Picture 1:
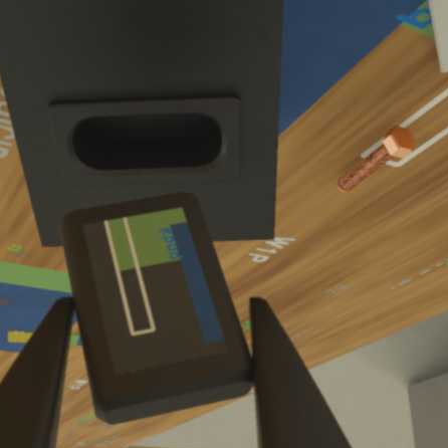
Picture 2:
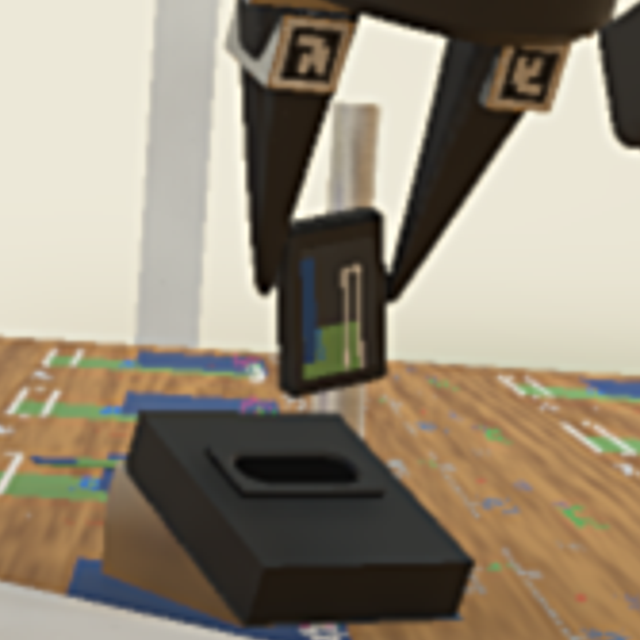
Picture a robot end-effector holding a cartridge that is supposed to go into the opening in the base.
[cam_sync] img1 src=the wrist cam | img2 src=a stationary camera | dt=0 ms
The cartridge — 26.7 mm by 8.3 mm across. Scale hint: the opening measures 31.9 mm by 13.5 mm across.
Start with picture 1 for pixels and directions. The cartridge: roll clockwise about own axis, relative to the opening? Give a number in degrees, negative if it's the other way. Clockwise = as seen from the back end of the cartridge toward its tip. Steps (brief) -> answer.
Across its tip, its midline runs from [65, 221] to [189, 200]
Matched to the opening, that would run from [66, 223] to [189, 198]
So it's rolled about 3° clockwise
Final answer: +3
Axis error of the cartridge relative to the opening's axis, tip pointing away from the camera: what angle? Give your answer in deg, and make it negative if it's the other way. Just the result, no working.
-8
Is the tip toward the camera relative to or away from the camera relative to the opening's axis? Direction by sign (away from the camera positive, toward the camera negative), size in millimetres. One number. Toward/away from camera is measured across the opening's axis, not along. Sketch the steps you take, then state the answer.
Picture 1: tip at [128, 210], opening at [147, 145]
Picture 2: tip at [333, 385], opening at [296, 467]
Let g be the gap along the axis, d the offset away from picture 1's camera, and s the offset to the right in picture 1
s ≈ -2.6 mm
In picture 1 it looks 12.5 mm out along the axis: 0.57 g + 0.82 d + 0.01 s = 12.5
In picture 2 it looks 20.7 mm out along the axis: 0.9 g + 0.4 d - 0.2 s = 20.7
Solving: g = 22.6 mm, d = -0.4 mm
Final answer: -0.4
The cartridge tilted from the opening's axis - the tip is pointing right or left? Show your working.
Tip at [128, 210]
30 mm back along its center line: [163, 343]
If it were straight, that would be at [117, 329]
The difference has a component of 47.9 px right
At about 6.09 px/mm, that's 47.9 / 6.09 = 7.9 mm
Its back end leans asin(7.9 / 30) = 15° that way, so its tip points left
Final answer: left
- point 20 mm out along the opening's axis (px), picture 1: [142, 205]
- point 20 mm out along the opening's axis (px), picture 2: [319, 393]
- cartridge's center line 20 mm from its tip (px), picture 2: [331, 305]
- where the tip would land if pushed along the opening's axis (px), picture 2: [307, 469]
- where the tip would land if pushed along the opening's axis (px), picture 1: [135, 142]
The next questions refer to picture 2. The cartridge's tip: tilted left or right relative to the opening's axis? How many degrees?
17° right
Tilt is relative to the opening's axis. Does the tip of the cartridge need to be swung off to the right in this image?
No.
